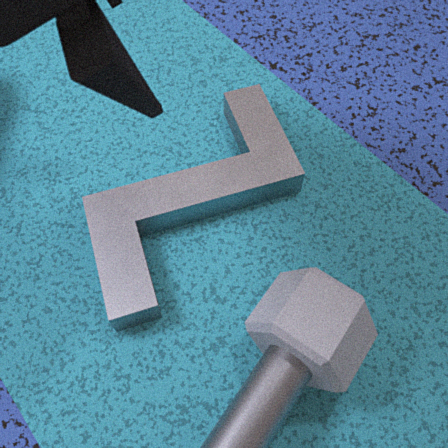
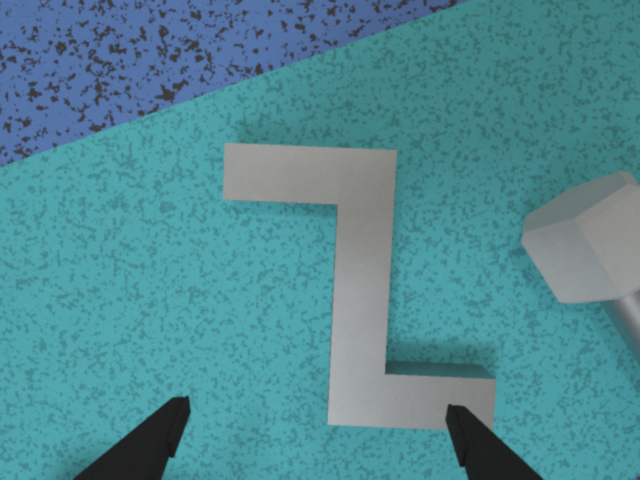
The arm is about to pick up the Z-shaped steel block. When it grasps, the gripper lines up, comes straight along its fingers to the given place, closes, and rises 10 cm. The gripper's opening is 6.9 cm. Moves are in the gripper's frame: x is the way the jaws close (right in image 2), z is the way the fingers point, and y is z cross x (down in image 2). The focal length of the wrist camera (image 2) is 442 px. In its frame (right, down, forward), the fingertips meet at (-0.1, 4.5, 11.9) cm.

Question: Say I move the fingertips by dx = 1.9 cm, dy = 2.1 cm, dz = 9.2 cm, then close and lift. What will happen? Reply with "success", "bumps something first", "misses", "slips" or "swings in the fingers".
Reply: success

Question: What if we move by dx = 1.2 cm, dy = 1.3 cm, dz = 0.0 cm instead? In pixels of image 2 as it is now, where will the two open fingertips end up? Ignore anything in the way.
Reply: (237, 439) and (483, 447)

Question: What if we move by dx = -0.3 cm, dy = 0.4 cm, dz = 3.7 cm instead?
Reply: (214, 332) and (411, 338)

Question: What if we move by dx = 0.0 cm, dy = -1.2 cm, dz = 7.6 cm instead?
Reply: (239, 244) and (405, 249)

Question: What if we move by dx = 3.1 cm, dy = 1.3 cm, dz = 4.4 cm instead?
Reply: (311, 346) and (497, 351)

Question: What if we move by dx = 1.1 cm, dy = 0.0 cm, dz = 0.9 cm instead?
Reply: (237, 382) and (477, 389)

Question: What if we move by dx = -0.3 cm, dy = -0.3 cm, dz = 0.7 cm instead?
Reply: (186, 377) and (432, 384)

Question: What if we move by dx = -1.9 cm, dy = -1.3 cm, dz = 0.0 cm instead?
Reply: (112, 361) and (380, 369)
